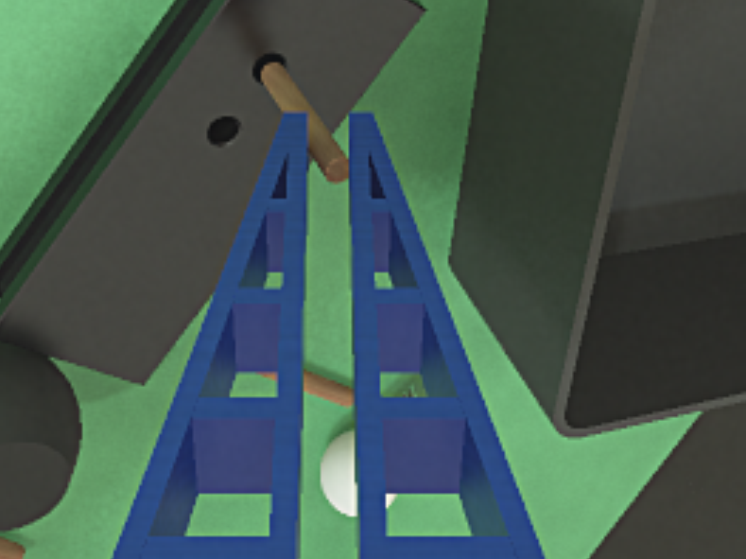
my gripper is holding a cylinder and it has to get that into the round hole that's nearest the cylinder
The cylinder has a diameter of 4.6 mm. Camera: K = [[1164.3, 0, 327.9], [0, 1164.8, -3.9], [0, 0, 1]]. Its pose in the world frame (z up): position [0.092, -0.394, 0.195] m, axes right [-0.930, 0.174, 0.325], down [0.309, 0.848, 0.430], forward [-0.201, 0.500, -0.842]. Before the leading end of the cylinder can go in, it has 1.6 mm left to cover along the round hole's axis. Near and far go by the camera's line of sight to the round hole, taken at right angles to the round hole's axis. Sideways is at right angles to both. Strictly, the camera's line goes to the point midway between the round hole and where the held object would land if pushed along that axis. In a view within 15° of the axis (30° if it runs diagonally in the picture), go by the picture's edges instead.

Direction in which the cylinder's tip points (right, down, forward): [-0.34, -0.38, 0.86]

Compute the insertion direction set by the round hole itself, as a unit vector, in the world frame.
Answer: [0.00, 0.00, -1.00]
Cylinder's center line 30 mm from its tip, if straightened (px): [325, 164]
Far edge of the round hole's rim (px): [276, 80]

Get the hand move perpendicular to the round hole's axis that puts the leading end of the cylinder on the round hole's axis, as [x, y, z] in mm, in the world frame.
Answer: [0.0, -0.1, 0.0]

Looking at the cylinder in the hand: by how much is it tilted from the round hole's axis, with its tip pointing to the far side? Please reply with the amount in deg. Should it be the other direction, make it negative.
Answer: +2.5

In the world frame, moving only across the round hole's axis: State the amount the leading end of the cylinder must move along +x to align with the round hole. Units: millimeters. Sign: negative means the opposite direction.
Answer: 0
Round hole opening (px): [270, 68]

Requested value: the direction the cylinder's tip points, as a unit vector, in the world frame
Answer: [0.02, 0.05, -1.00]
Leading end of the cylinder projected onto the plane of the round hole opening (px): [270, 69]
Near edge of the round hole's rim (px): [263, 57]
